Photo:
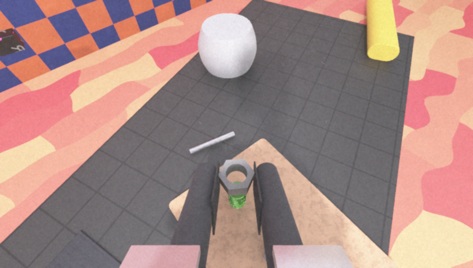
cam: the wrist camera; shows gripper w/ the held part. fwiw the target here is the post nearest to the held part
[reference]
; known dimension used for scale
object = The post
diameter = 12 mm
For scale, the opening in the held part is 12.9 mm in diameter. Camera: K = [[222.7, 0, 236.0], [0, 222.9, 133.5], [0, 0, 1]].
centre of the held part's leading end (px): (236, 180)
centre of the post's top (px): (237, 189)
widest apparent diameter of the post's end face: 18 px
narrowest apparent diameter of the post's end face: 18 px
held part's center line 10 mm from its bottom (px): (236, 173)
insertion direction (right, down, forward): [0.00, 0.58, 0.82]
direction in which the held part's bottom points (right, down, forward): [0.00, 0.58, 0.82]
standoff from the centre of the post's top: 1.5 mm
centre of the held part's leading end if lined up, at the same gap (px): (237, 188)
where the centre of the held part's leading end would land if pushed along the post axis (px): (236, 181)
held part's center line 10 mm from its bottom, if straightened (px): (236, 173)
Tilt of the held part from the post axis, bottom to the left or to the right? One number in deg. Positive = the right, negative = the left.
0
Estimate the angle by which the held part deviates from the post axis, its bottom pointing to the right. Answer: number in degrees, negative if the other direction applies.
0
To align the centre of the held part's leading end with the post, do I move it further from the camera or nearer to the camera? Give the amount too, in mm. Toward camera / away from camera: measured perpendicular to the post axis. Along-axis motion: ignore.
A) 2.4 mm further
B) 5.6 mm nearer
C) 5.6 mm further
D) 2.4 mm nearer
B
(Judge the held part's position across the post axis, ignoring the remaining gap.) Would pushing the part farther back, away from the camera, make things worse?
Yes
